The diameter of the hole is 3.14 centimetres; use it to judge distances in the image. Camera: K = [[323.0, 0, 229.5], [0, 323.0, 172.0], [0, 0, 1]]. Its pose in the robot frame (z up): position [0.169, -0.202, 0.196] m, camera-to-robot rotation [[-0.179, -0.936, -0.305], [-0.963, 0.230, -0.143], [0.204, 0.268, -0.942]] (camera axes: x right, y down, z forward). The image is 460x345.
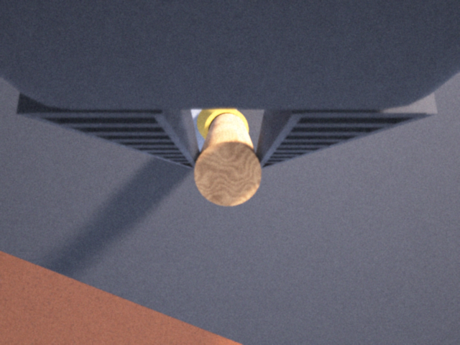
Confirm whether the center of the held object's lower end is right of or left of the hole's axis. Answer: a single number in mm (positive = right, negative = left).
0.0
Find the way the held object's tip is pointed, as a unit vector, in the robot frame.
[-0.04, -0.19, -0.98]
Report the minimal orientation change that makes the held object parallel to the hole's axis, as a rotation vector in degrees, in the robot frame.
[11, -2, 0]
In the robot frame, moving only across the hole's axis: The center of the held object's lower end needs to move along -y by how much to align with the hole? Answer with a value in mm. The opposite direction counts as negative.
0.0
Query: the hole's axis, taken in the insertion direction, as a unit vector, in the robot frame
[0.00, 0.00, -1.00]
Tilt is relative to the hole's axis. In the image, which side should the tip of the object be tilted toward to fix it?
Left
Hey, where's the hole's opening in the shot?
(226, 131)
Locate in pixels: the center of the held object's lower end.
(227, 131)
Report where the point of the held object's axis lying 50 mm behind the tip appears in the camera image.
(227, 142)
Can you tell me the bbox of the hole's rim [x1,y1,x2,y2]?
[208, 112, 244, 149]
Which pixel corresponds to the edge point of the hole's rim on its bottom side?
(226, 149)
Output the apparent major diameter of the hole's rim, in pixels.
37 px
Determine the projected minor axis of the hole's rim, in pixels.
36 px
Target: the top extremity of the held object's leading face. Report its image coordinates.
(227, 113)
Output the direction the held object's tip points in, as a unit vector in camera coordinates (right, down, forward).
[-0.01, -0.27, 0.96]
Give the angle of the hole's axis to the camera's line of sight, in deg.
14.0°
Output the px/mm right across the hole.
1.2
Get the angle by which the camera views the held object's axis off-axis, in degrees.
8.5°
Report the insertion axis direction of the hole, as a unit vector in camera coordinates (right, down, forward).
[-0.20, -0.27, 0.94]
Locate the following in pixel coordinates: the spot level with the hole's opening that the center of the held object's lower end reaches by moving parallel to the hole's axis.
(226, 130)
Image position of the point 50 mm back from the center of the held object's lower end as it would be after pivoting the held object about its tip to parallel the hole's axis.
(242, 142)
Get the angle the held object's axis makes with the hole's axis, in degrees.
11.4°
